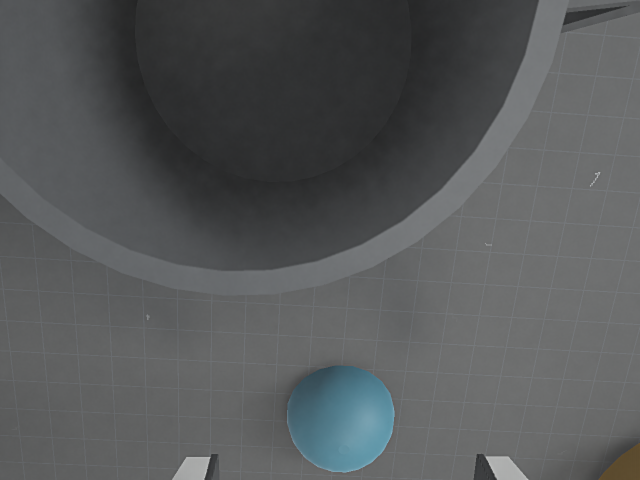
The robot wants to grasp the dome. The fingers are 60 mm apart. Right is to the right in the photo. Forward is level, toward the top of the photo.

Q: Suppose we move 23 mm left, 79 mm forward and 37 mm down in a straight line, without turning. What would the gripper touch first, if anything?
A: The mug
